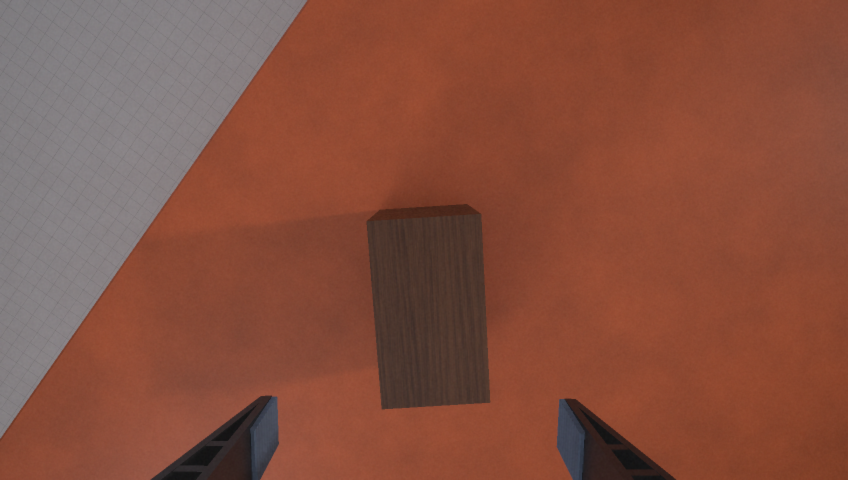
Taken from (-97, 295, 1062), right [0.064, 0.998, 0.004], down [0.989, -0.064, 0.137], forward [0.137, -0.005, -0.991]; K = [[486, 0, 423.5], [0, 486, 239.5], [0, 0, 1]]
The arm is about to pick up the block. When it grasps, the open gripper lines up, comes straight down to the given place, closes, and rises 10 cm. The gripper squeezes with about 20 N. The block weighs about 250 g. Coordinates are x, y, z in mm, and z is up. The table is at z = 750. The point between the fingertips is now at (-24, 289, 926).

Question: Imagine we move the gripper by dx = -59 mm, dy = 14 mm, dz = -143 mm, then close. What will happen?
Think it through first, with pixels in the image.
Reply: Open fingertips: (364, 195) and (510, 197)
Their height above the table: 34 mm
Way in: clear.
The fingers overlap it by 42 mm from their tips.
They meet a corner or a slope.
That's too steep for friction to hold.
Answer: It slips out as the fingers close.
